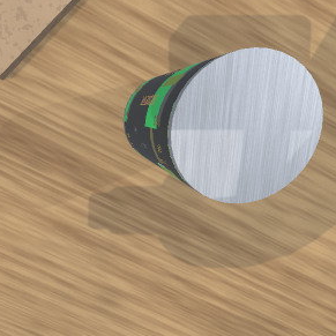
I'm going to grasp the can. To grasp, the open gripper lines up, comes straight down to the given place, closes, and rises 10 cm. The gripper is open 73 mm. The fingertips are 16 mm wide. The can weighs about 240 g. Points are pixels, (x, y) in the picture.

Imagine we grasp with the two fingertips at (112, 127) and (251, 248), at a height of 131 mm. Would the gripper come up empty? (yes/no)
yes
